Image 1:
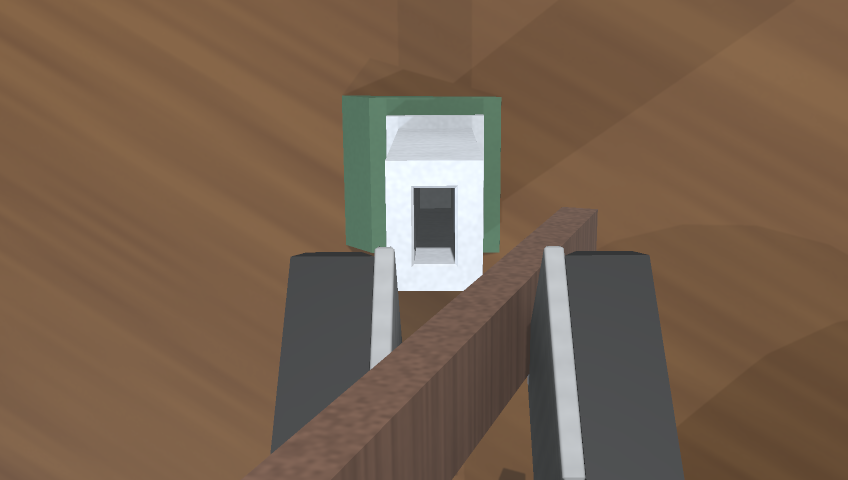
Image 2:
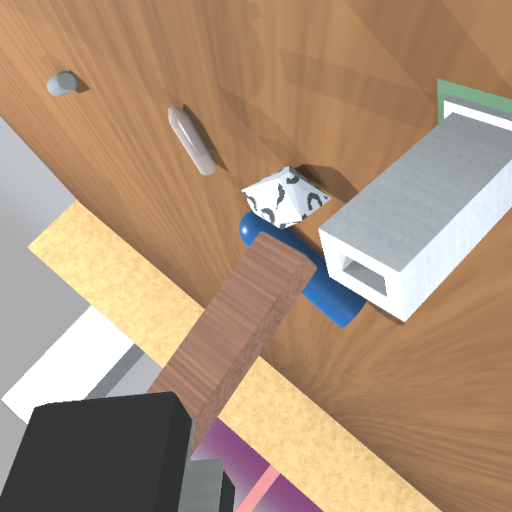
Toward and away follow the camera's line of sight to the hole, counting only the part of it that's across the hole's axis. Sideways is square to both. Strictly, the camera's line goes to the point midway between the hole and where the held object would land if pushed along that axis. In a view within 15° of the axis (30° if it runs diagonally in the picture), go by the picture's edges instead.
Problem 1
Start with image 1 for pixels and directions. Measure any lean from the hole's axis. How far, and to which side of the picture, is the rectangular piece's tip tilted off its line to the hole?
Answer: 21° to the right

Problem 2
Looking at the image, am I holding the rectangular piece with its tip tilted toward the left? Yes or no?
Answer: No

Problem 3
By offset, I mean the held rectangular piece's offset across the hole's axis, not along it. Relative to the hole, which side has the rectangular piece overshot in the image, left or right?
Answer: Right

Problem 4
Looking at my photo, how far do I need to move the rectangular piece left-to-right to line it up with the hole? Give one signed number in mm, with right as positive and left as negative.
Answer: -16.2 mm

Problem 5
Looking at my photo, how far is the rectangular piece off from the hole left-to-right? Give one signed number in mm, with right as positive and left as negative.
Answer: +16.2 mm
